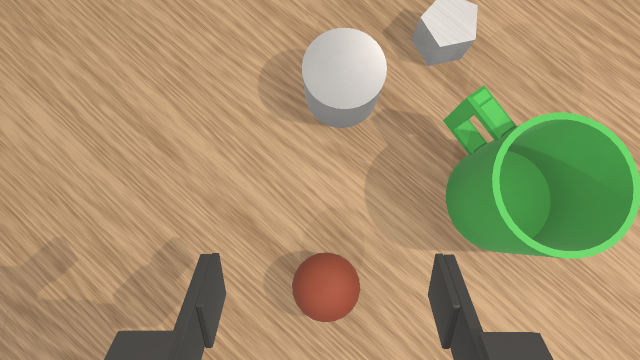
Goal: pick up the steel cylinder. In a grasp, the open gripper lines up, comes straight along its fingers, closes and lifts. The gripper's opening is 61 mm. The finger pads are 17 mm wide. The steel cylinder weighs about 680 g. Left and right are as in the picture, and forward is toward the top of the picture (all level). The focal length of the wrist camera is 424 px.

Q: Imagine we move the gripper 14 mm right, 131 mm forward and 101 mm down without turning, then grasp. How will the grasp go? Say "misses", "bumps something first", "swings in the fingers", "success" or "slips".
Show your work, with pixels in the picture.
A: Open fingertips: (296, 23) and (403, 23)
Their height above the table: 56 mm
Way in: clear.
Between the pads: nothing. They close 10 mm short of it.
Answer: misses

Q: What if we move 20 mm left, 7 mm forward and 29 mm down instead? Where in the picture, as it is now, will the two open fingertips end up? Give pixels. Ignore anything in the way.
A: (187, 245) and (354, 245)

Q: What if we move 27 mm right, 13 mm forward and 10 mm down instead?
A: (315, 230) and (506, 230)

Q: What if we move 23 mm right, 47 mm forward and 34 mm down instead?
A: (306, 142) and (463, 141)

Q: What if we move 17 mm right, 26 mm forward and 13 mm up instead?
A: (276, 178) and (501, 178)
